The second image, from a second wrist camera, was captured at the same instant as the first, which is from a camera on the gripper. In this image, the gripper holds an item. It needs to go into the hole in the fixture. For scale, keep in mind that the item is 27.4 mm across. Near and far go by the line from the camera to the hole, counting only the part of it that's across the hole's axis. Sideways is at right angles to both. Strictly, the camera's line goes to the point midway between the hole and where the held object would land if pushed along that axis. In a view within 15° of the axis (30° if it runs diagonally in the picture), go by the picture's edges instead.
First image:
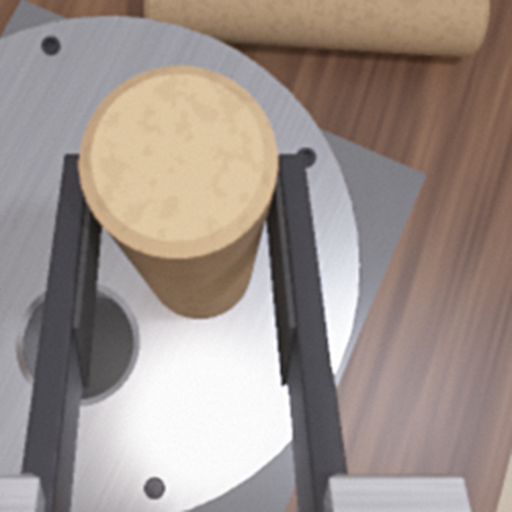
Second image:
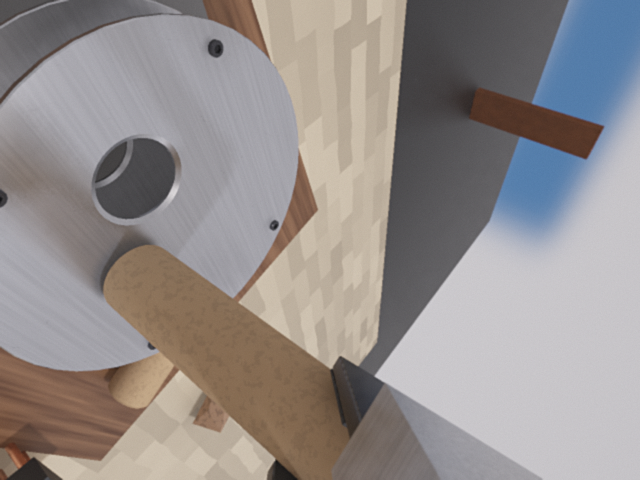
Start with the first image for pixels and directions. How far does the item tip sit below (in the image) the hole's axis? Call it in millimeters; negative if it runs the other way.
-19
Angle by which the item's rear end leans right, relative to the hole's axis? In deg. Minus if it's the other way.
-1
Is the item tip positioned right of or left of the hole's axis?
right
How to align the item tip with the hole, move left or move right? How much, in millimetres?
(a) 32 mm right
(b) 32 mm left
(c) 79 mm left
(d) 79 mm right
b
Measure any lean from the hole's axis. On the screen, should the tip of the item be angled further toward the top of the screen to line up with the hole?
No
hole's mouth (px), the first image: [77, 342]
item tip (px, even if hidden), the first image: [200, 268]
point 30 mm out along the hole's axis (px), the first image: [59, 331]
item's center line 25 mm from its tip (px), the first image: [197, 254]
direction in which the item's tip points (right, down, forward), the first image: [0.05, 0.21, 0.98]
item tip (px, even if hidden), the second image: [137, 275]
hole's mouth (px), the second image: [140, 181]
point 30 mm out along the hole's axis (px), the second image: [198, 219]
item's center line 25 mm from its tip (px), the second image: [178, 309]
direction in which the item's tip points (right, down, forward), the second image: [-0.77, -0.42, 0.47]
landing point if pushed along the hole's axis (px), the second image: [134, 273]
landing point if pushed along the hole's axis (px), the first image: [200, 269]
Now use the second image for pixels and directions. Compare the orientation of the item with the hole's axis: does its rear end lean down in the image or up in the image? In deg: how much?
1 degree up
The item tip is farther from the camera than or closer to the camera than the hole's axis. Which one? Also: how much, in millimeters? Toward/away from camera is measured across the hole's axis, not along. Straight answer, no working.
26 mm farther
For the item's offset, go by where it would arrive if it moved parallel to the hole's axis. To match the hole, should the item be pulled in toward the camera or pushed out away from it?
Pulled in
